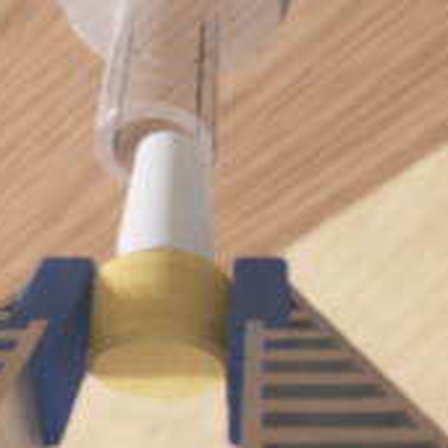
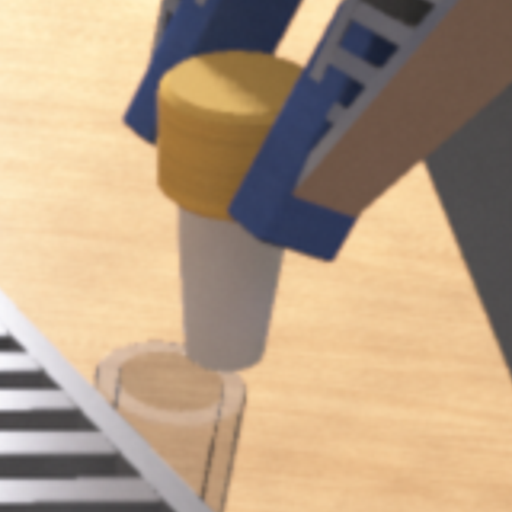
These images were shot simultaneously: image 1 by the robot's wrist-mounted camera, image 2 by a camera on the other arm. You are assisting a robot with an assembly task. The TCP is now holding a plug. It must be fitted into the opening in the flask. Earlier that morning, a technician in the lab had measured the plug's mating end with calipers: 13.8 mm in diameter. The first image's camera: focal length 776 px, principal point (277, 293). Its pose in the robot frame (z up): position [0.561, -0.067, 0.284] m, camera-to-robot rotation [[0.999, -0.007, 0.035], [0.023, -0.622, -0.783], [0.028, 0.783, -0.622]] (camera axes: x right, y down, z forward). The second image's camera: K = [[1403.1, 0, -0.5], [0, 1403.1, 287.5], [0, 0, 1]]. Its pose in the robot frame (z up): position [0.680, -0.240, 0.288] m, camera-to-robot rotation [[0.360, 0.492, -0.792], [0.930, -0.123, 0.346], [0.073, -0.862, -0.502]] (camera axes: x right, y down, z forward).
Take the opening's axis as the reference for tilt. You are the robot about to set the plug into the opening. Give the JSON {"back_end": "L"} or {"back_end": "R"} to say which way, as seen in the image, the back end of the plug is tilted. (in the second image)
{"back_end": "L"}
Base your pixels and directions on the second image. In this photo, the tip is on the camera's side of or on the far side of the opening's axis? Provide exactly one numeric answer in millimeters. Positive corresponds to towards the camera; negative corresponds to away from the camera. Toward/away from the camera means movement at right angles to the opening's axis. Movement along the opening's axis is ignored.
0
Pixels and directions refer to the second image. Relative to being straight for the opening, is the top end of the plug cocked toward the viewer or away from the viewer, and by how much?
Toward the viewer, 4°
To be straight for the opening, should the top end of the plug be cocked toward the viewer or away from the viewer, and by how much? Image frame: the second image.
Away from the viewer, 4°
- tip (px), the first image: (172, 155)
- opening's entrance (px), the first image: (155, 151)
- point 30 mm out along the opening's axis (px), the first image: (141, 290)
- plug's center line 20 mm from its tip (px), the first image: (166, 258)
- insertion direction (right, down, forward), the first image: [-0.03, -0.78, 0.62]
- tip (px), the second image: (224, 348)
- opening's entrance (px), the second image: (171, 380)
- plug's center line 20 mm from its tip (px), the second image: (233, 216)
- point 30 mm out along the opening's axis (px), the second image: (203, 180)
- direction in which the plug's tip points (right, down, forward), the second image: [0.03, 0.84, 0.54]
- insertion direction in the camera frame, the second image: [-0.07, 0.86, 0.50]
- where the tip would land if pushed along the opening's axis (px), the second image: (216, 390)
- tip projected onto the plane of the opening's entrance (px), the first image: (174, 128)
